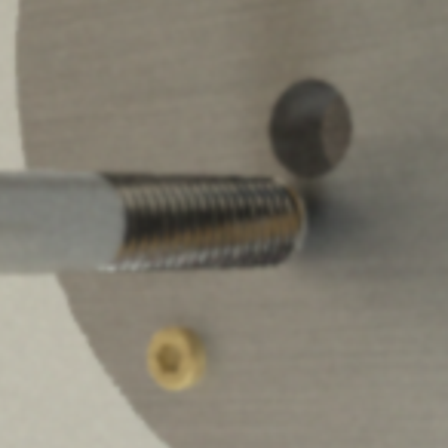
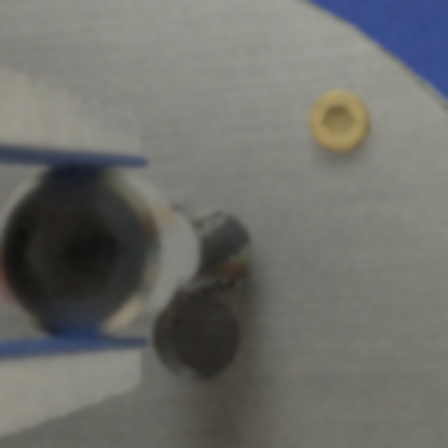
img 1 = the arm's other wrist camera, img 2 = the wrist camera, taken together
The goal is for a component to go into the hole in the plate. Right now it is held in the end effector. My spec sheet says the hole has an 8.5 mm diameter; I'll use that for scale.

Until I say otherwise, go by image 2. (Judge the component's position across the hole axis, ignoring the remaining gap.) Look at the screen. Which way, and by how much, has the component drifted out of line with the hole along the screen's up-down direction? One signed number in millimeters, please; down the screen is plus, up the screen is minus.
-8 mm

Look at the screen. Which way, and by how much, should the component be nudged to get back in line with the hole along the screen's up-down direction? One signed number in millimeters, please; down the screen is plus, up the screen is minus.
+8 mm

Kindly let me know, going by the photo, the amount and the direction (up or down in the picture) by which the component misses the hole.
Up, 8 mm

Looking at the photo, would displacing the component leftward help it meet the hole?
Yes

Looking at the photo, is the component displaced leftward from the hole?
No

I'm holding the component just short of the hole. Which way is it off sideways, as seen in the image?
Right.
